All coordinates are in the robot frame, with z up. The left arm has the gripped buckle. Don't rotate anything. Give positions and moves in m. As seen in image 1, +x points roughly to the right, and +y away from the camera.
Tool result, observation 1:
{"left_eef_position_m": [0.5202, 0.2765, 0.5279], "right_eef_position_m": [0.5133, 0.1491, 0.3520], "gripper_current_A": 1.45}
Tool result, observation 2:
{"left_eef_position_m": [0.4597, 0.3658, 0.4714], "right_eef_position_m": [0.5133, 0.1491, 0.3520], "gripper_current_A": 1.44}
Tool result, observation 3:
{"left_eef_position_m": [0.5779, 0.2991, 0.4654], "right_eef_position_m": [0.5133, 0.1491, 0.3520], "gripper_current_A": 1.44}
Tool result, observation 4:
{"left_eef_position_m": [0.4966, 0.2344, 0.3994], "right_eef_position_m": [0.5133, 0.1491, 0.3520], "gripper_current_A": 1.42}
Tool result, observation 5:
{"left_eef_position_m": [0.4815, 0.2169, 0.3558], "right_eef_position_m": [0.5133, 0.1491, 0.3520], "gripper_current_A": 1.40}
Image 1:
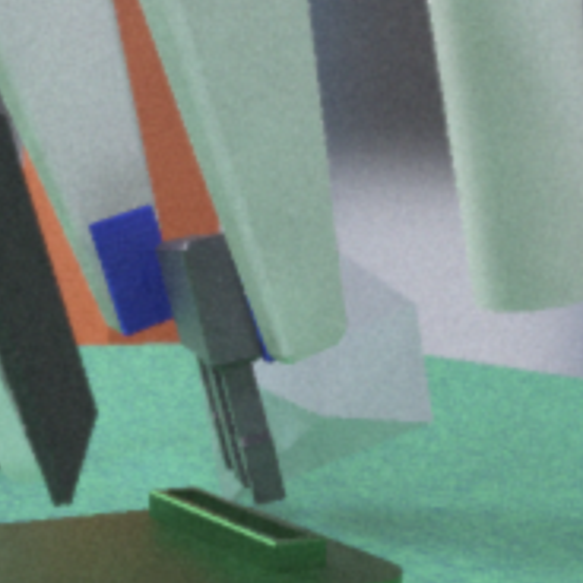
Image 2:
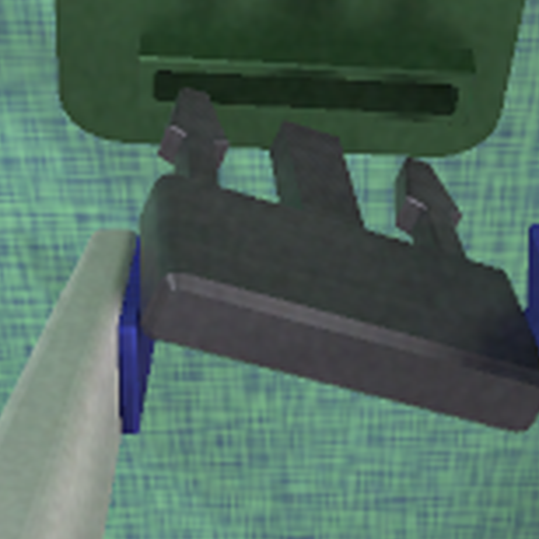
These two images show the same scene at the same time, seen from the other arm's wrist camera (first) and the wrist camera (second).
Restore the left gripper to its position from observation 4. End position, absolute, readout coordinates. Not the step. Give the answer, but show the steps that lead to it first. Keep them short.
Now at [0.4815, 0.2169, 0.3558]
Move by [0.0151, 0.0175, 0.0436]
x: 0.4815 + 0.0151 = 0.4966
y: 0.2169 + 0.0175 = 0.2344
z: 0.3558 + 0.0436 = 0.3994
Answer: [0.4966, 0.2344, 0.3994]
